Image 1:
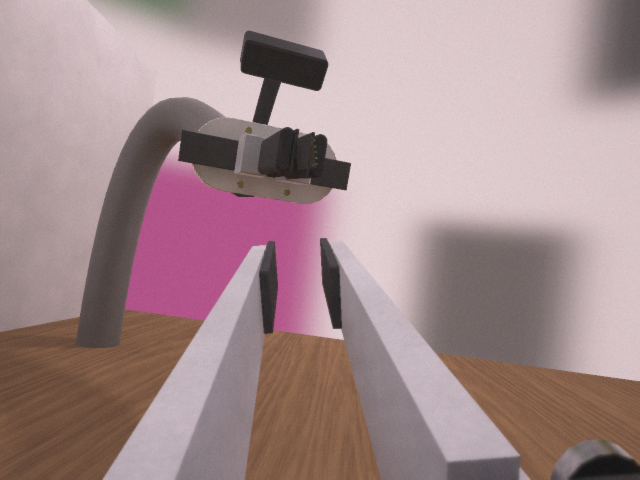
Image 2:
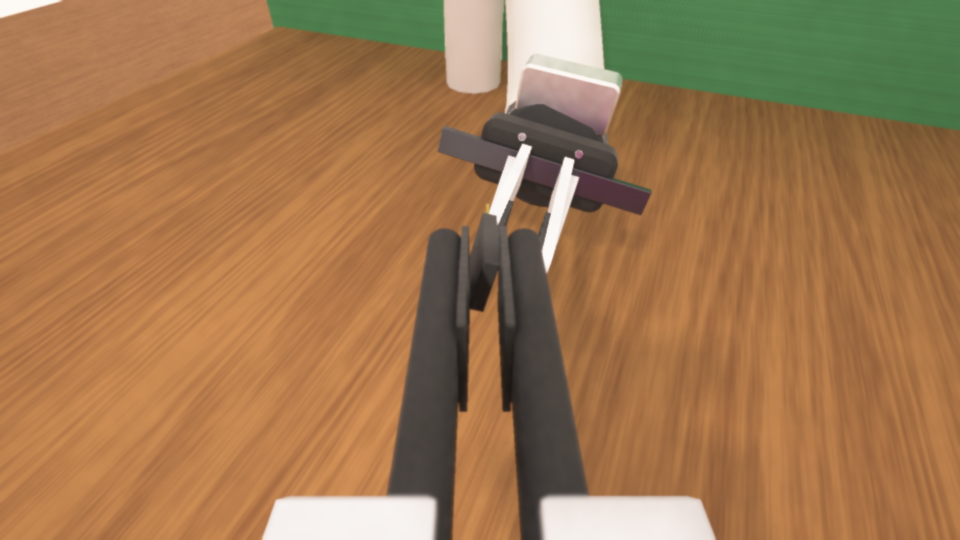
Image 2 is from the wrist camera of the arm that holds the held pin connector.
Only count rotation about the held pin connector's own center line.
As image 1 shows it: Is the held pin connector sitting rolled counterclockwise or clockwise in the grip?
Counterclockwise
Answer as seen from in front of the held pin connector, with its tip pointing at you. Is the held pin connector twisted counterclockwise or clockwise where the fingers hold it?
Counterclockwise
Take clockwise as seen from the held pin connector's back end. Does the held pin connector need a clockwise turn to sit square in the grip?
No
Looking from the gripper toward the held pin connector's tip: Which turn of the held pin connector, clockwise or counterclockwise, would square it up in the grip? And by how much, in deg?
Counterclockwise, 15 deg
